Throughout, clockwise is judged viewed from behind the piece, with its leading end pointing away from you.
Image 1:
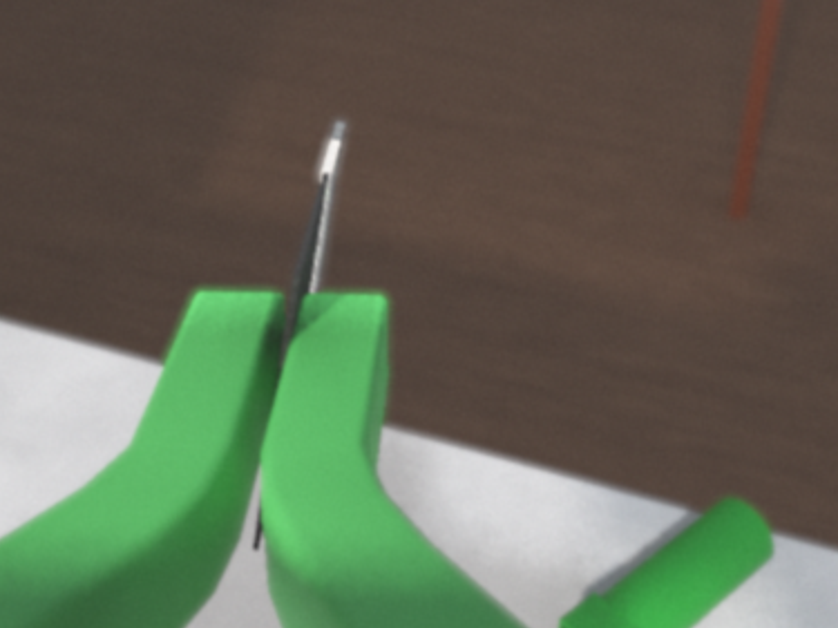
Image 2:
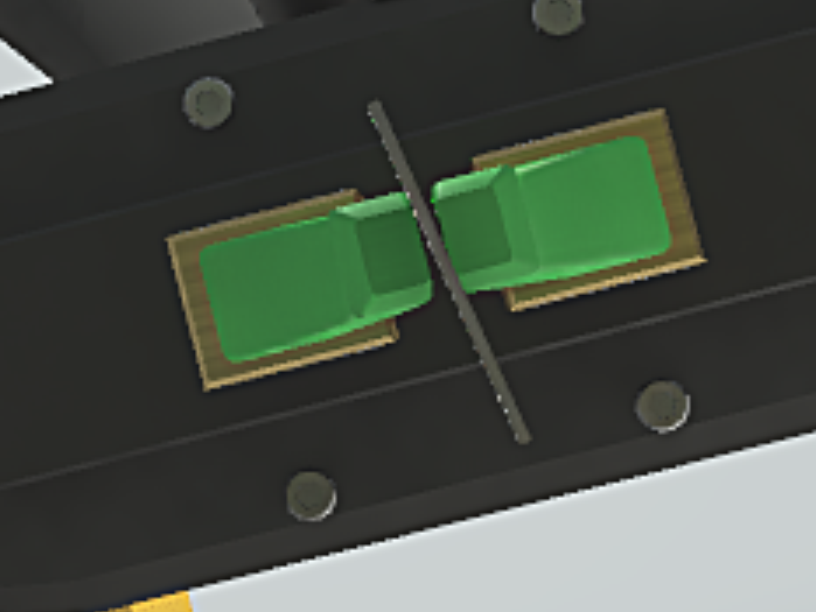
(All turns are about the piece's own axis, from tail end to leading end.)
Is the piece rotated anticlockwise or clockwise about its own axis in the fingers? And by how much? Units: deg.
9.6 deg clockwise

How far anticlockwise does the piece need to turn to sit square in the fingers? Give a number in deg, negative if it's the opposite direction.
9.6
